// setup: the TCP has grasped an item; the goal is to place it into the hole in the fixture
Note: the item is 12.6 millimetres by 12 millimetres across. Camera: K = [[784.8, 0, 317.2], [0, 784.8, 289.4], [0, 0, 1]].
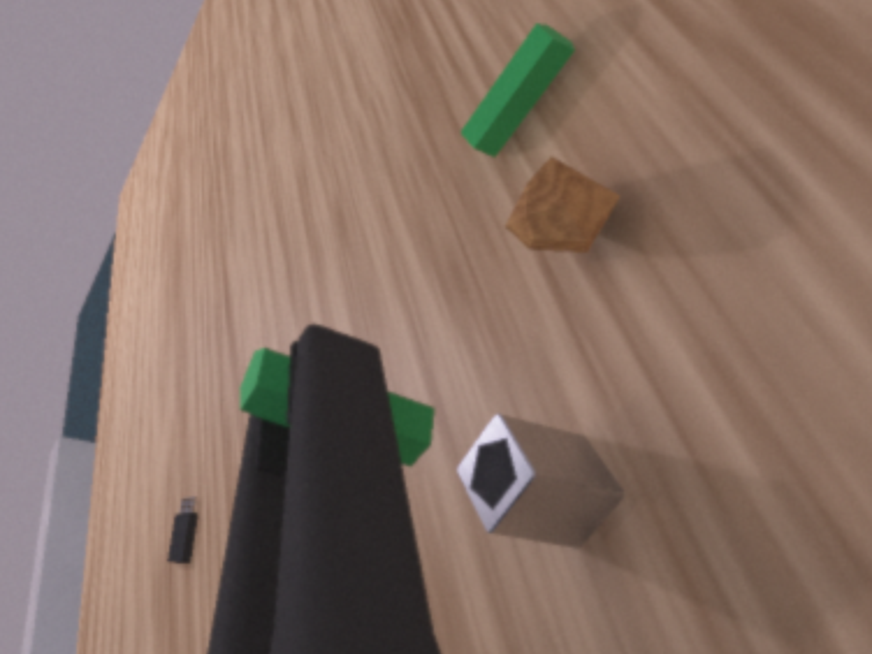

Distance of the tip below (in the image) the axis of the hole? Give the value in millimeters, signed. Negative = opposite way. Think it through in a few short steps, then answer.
Tip at (419, 434), hole at (492, 471)
Gap along the axis ≈ 17.0 mm
Pushed straight in, it lands at (487, 449)
Its miss has a component of 20.3 px toward the top of the picture
Scale that way ≈ 4.96 px/mm
Offset = 20.3 / 4.96 = 4.1 mm
=> -4.1
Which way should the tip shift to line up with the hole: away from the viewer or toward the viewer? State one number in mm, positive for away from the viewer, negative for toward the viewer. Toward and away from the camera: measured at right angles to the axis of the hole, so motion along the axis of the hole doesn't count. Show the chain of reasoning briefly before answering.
Tip at (419, 434), hole at (492, 471)
Gap along the axis ≈ 17.0 mm
Pushed straight in, it lands at (487, 449)
Its miss has a component of 9.0 px away from the viewer
Scale that way ≈ 3.15 px/mm
Offset = 9.0 / 3.15 = 2.9 mm
=> -2.9
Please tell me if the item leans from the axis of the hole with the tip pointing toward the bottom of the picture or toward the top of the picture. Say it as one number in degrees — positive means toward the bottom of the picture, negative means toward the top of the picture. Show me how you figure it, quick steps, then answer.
Tip at (419, 434)
30 mm back along its center line: (280, 386)
If it were straight, that would be at (283, 403)
The difference has a component of 16.0 px toward the top of the picture
At about 5.45 px/mm, that's 16.0 / 5.45 = 2.9 mm
Its tail end leans asin(2.9 / 30) = 6° that way, so its tip points toward the bottom of the picture
=> +6
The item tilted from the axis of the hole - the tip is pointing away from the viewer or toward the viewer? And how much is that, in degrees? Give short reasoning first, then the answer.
Tip at (419, 434)
30 mm back along its center line: (280, 386)
If it were straight, that would be at (283, 403)
The difference has a component of 9.1 px away from the viewer
At about 2.14 px/mm, that's 9.1 / 2.14 = 4.3 mm
Its tail end leans asin(4.3 / 30) = 8° that way, so its tip points toward the viewer
=> toward, 8°
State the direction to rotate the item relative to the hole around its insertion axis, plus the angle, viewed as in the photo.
counterclockwise, 12°
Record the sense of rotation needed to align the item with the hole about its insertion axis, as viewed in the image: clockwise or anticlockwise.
anticlockwise
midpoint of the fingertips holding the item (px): (312, 376)
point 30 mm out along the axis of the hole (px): (366, 444)
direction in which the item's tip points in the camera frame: [0.90, 0.35, 0.25]
